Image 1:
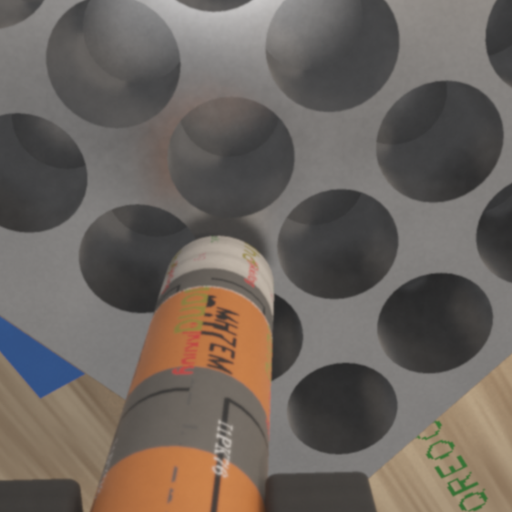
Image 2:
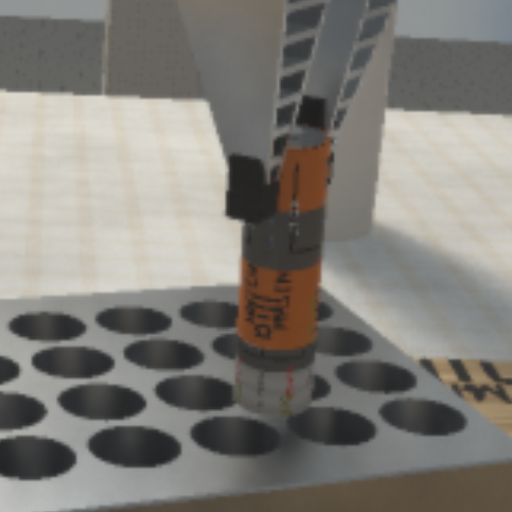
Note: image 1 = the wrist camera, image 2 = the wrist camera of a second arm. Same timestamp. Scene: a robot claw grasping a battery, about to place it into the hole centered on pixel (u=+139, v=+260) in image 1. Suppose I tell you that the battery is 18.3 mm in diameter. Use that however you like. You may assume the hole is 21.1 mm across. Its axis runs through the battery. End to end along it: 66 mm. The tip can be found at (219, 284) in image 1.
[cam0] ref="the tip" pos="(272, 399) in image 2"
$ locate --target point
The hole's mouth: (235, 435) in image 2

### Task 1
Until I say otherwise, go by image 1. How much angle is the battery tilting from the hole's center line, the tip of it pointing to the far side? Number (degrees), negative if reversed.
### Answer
-1

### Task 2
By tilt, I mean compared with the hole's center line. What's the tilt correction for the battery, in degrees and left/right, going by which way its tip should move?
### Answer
5° left

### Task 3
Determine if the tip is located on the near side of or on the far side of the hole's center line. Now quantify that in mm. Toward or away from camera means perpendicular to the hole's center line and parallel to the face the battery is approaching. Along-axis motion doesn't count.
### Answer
0.4 mm to the far side
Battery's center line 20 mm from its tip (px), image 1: (208, 351)
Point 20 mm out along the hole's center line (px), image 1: (125, 320)
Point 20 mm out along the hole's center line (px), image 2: (242, 354)
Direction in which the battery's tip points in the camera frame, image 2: [-0.03, 0.92, 0.38]
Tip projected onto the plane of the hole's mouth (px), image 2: (270, 417)
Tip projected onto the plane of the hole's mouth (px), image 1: (219, 271)

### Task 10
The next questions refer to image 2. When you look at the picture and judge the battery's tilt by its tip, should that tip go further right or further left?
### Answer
The tip should go further left.

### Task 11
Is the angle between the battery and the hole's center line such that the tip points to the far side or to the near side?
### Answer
Far side
